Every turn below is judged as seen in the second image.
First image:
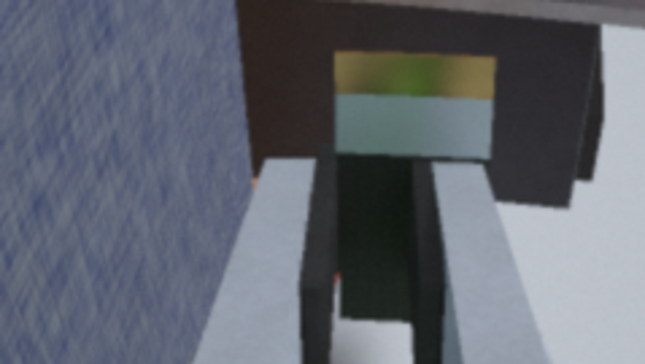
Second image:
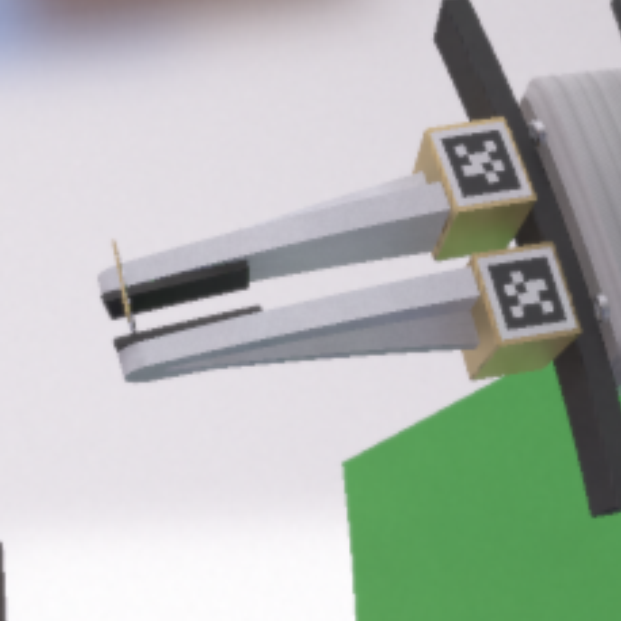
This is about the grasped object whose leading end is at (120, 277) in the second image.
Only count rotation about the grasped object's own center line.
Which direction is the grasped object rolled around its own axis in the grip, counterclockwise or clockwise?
clockwise

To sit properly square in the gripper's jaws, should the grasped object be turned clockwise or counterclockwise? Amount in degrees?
counterclockwise, 5°
